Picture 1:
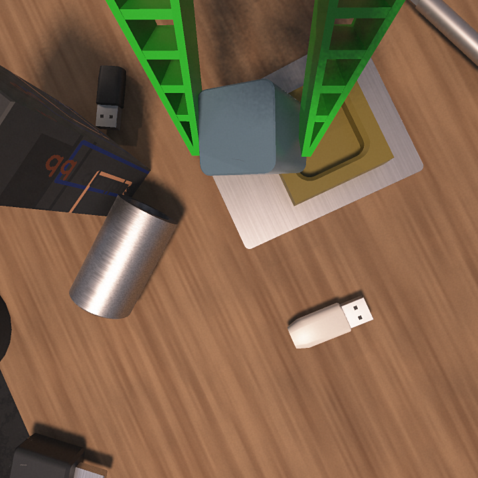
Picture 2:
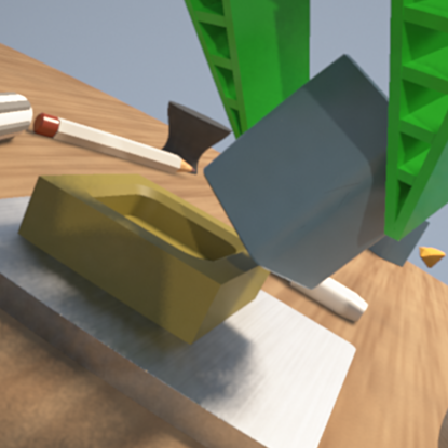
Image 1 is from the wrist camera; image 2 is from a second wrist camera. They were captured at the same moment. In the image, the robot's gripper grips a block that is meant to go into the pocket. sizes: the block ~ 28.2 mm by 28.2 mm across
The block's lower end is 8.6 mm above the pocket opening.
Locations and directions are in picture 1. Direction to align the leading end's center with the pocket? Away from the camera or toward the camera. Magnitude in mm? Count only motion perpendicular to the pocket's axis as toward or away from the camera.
9.1 mm away
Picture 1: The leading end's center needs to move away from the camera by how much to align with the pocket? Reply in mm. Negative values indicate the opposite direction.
9.1
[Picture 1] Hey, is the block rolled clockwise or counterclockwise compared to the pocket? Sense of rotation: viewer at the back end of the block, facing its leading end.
clockwise
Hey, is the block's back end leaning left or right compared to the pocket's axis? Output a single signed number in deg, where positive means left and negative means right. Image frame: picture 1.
17
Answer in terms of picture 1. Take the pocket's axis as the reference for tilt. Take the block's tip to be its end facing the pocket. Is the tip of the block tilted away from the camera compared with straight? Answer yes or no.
yes
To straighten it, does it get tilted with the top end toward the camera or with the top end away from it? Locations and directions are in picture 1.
Top away
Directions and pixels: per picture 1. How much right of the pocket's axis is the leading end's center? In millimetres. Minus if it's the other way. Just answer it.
-19.6
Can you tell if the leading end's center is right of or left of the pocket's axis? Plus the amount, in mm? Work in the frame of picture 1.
19.6 mm left
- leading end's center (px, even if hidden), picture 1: x=274, y=140
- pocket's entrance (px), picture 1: x=321, y=133
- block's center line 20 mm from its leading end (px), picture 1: x=256, y=136
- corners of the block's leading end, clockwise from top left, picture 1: x=244, y=111, x=305, y=103, x=305, y=171, x=246, y=173
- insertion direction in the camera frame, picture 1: [0.12, -0.02, 0.99]
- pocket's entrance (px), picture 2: x=171, y=218
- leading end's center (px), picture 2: x=258, y=231
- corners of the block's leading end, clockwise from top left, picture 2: x=198, y=167, x=261, y=206, x=314, y=291, x=254, y=263
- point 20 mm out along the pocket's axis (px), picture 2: x=209, y=142
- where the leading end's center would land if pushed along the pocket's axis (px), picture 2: x=240, y=264
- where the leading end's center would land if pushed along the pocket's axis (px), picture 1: x=274, y=146
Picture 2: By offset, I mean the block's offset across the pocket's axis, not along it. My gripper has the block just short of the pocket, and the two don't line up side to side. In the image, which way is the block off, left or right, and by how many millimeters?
Right, 19.1 mm
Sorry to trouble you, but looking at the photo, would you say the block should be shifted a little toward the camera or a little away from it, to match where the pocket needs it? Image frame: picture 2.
away
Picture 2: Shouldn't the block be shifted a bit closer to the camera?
No
